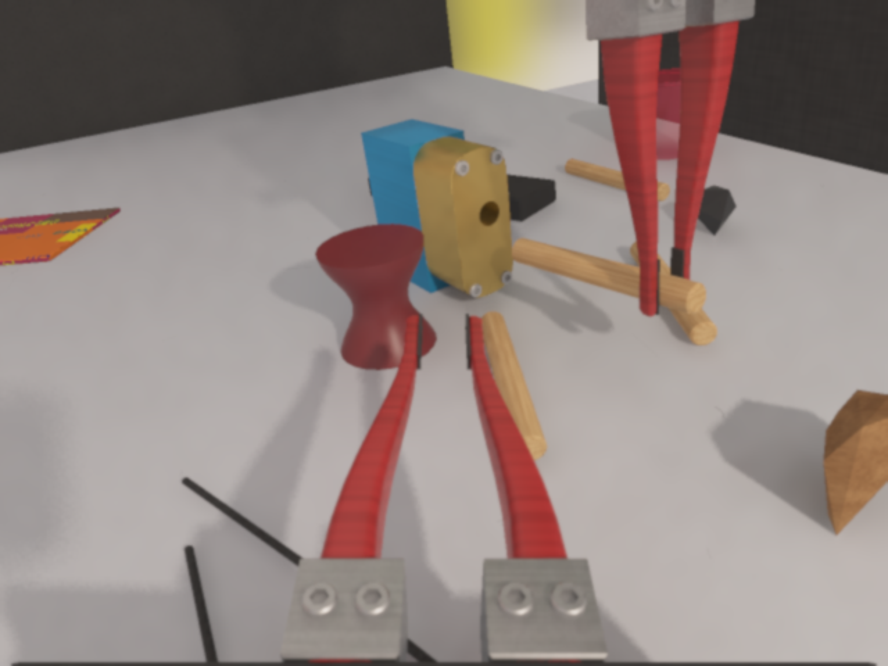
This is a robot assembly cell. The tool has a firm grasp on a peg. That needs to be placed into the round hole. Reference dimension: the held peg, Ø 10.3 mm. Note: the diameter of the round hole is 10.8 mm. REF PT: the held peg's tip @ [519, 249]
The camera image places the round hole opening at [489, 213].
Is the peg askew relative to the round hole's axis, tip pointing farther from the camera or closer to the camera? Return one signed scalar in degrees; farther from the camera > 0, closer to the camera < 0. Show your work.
If it were straight, the peg would be seen about 44° from end-on
It's seen about 45° from end-on
Its tail end leans 45 - 44 = 1° farther from the camera, so its tip points closer to the camera
Answer: -1

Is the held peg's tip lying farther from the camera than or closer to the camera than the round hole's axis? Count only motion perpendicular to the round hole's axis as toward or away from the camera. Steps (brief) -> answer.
Tip at [519, 249], round hole at [489, 213]
Gap along the axis ≈ 19.1 mm
Pushed straight in, it lands at [491, 238]
Its miss has a component of 10.5 px farther from the camera
Scale that way ≈ 1.77 px/mm
Offset = 10.5 / 1.77 = 5.9 mm
Answer: farther

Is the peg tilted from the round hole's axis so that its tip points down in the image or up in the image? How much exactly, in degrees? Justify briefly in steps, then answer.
Tip at [519, 249]
50 mm back along its center line: [615, 276]
If it were straight, that would be at [610, 287]
The difference has a component of 12.0 px up in the image
At about 2.87 px/mm, that's 12.0 / 2.87 = 4.2 mm
Its tail end leans asin(4.2 / 50) = 5° that way, so its tip points down in the image
Answer: down, 5°

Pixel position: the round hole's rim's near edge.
[480, 210]

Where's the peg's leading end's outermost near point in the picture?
[512, 247]

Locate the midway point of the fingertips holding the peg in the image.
[664, 307]

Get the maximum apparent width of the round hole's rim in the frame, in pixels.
26 px

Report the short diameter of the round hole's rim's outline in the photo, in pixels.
19 px

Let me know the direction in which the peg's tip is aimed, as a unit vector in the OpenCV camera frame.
[-0.60, -0.28, 0.75]

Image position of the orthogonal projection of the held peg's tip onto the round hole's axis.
[518, 224]
